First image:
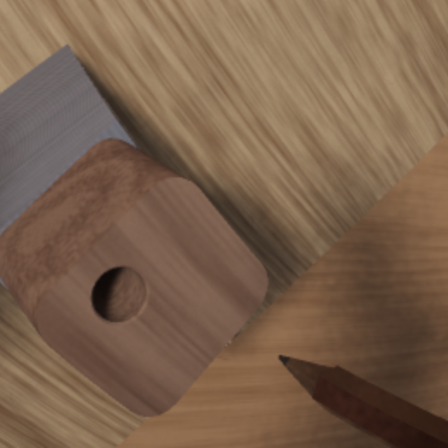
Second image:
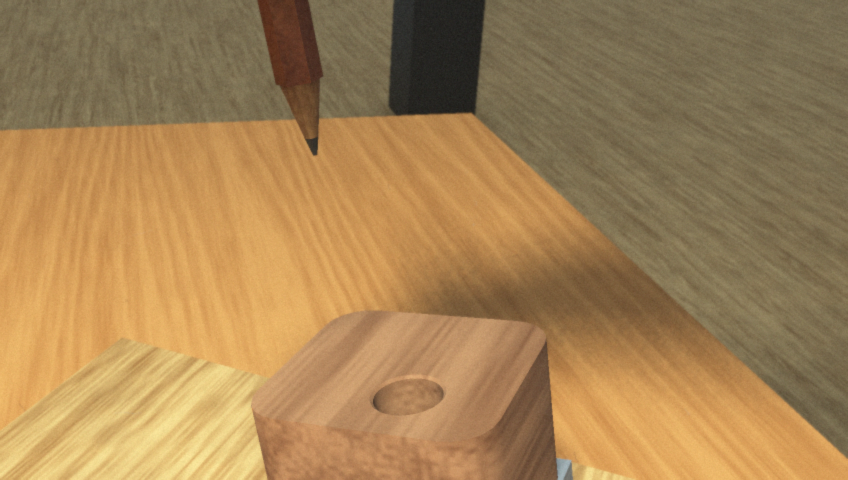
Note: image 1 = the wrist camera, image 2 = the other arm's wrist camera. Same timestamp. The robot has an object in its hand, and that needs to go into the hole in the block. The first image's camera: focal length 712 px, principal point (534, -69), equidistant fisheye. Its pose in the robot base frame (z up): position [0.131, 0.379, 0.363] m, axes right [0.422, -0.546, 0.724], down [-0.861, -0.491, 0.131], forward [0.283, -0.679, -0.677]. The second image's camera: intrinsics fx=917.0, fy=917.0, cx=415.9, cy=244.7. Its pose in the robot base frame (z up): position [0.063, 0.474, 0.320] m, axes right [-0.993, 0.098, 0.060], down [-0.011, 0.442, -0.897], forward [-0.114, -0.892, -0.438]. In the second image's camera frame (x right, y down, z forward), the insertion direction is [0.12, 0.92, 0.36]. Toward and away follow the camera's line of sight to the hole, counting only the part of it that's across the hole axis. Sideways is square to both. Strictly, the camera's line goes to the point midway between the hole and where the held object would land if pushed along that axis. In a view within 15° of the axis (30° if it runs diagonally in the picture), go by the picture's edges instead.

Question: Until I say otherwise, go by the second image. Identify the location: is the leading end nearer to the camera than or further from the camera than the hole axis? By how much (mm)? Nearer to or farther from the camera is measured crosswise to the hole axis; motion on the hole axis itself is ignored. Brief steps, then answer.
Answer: The second image: leading end at (315, 154), hole at (407, 394)
The first image: leading end at (279, 356), hole at (120, 296)
Let g be the gap along the axis, d the offset away from the second image's camera, and s the offset to the right in the second image
s ≈ -12.9 mm
In the second image it looks 57.2 mm out along the axis: 0.86 g + 0.51 d + 0.02 s = 57.2
In the first image it looks -14.2 mm across the axis (down is positive): -0.5 d + 0.87 s = -14.2
Solving: g = 63.3 mm, d = 6.0 mm
=> Further, 6.0 mm
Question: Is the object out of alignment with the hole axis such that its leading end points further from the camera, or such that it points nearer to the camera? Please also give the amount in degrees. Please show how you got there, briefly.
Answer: Leading end at (315, 154)
30 mm back along its center line: (288, 25)
If it were straight, that would be at (292, 23)
The difference has a component of 0.4 px nearer to the camera
At about 0.58 px/mm, that's 0.4 / 0.58 = 0.7 mm
Its rear end leans asin(0.7 / 30) = 1° that way, so its leading end points further from the camera
=> Further, 1°
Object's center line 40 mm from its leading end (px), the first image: (409, 430)
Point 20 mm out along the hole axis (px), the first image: (152, 326)
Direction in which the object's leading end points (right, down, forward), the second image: [0.16, 0.91, 0.38]
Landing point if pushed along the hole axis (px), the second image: (355, 390)
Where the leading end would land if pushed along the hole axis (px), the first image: (149, 260)
